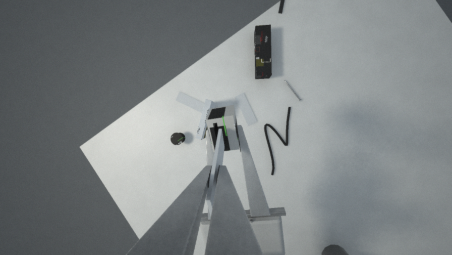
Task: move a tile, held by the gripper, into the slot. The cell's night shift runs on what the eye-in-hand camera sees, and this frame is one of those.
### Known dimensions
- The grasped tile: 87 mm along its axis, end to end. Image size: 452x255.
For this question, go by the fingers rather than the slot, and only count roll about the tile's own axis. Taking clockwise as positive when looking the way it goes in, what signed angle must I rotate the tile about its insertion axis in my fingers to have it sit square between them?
5°

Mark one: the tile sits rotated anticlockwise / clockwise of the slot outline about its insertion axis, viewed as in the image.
clockwise

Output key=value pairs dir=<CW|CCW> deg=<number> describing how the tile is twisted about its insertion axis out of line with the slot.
dir=CW deg=4

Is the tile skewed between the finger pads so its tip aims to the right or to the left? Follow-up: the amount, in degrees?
3° right

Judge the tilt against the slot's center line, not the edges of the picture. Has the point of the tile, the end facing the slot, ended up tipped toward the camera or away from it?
Toward the camera

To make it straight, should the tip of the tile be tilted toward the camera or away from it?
The tip should be tilted 11° away from the camera.
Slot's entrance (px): [217, 134]
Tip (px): [221, 138]
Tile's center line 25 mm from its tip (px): [219, 153]
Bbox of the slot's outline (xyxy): [212, 122, 221, 144]
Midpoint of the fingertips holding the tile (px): [215, 167]
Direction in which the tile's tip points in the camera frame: [0.09, -0.57, 0.82]

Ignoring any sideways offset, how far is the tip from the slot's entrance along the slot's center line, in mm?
Hard to tell from this far: roughly 1 to 22 mm. A closer look would help.
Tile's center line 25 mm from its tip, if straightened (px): [219, 149]
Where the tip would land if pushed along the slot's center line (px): [222, 137]
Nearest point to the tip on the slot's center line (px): [216, 135]
